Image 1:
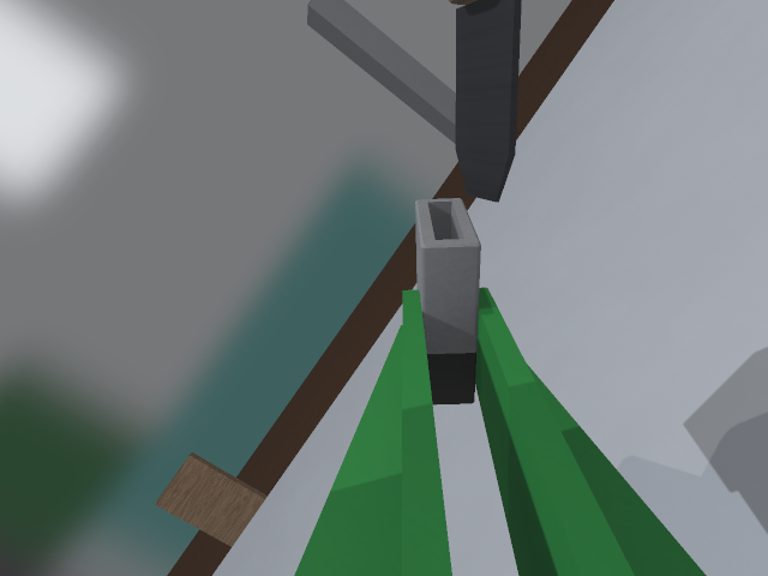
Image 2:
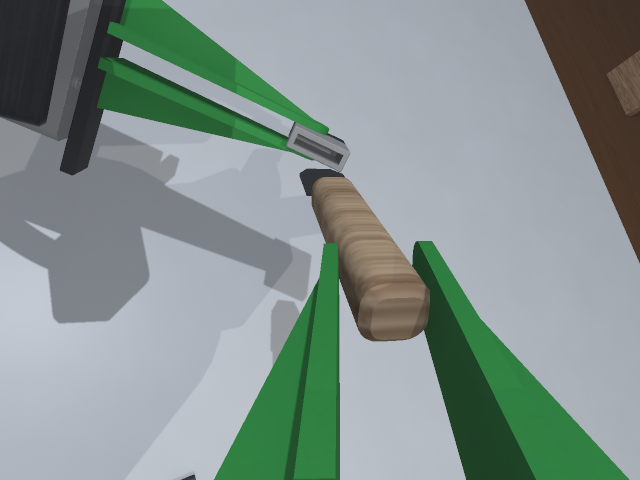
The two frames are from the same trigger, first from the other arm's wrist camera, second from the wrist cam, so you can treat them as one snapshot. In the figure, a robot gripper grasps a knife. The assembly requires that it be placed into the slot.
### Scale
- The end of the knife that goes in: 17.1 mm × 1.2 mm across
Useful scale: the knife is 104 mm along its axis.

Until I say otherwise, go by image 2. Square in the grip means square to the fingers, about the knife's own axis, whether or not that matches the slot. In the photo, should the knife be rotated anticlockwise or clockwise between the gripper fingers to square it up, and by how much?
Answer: It should be rotated 5.7° anticlockwise between the fingers.
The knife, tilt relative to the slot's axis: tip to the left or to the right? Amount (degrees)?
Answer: 6.3° left
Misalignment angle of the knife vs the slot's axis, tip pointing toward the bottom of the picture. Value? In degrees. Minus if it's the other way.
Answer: -3.0
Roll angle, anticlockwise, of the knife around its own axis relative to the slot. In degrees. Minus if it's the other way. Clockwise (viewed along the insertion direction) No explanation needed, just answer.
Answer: 22.8
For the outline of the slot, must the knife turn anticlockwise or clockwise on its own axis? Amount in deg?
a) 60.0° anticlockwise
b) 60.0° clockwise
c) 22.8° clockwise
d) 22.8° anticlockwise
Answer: c
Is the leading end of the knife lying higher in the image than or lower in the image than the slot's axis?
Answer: Lower
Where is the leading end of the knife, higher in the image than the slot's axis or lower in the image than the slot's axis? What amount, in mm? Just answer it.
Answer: 7.6 mm lower
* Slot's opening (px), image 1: (444, 218)
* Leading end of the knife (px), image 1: (481, 198)
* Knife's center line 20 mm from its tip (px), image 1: (484, 76)
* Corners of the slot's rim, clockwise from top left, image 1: (427, 202), (451, 201), (464, 238), (435, 239)
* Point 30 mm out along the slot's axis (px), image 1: (445, 25)
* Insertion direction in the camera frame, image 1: [0.04, 0.89, 0.44]
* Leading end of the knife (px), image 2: (318, 169)
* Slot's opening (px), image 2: (318, 149)
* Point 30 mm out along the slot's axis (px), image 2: (321, 165)
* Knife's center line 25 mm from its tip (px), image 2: (328, 188)
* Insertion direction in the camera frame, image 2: [-0.05, -0.38, 0.92]
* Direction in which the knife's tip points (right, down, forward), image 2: [-0.15, -0.42, 0.89]
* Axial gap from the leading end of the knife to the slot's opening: 2.5 mm
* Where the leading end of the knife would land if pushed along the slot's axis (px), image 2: (318, 168)
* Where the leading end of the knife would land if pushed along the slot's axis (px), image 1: (481, 211)
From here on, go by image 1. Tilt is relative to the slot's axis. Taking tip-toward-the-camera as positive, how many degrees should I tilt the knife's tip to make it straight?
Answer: -6.9 degrees
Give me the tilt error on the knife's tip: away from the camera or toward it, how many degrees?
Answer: Toward the camera, 6.9°
